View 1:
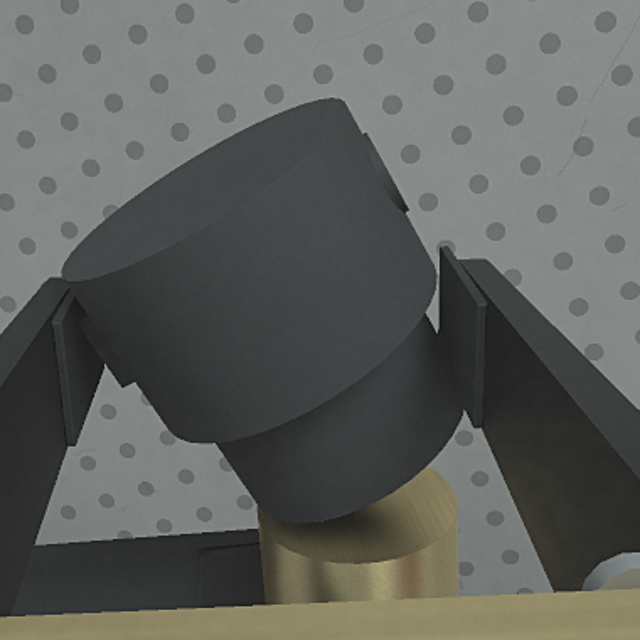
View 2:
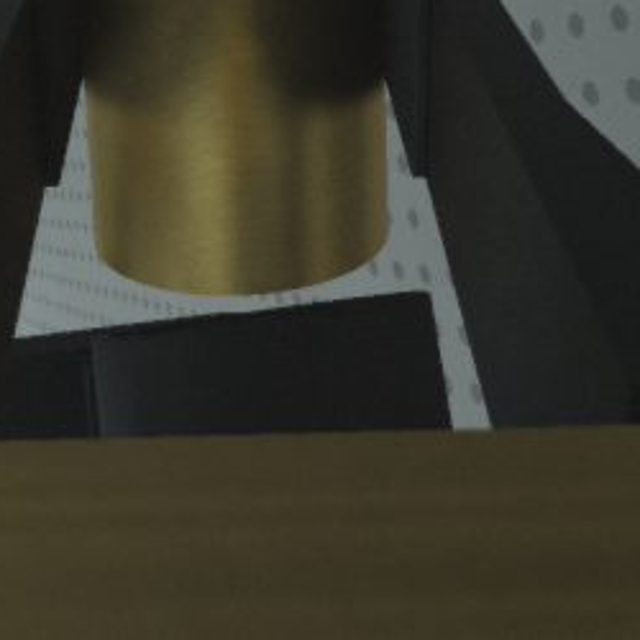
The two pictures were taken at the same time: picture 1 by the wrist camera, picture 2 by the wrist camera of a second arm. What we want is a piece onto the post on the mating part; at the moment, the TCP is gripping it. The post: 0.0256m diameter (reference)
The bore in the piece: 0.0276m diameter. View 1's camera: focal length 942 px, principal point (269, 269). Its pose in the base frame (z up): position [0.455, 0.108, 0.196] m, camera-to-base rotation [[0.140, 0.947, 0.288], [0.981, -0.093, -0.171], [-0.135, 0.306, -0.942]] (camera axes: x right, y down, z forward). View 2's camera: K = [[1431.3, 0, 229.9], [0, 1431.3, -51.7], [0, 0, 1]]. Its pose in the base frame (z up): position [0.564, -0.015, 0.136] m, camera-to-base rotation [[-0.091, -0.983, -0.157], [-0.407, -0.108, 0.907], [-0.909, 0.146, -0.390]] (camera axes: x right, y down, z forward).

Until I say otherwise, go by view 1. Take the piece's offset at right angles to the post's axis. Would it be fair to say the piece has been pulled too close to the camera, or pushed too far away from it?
pushed

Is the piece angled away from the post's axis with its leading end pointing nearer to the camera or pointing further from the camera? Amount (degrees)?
3° further

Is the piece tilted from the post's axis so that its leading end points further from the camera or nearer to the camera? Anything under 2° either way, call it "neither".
Further

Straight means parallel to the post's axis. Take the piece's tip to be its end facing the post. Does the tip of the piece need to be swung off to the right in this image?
No.

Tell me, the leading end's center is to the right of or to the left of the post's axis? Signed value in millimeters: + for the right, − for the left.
1

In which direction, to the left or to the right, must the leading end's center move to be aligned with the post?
Left
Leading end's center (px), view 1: (357, 437)
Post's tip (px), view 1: (356, 502)
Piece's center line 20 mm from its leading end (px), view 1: (279, 311)
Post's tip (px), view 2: (241, 230)
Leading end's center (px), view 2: (260, 313)
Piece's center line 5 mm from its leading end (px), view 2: (268, 371)
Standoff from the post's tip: 8 mm
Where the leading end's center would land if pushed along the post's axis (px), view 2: (256, 224)
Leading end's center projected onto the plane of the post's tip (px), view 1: (360, 495)

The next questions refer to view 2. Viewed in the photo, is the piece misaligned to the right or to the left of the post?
Right

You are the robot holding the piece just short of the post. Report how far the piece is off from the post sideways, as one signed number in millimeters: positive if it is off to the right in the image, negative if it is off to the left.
+1 mm
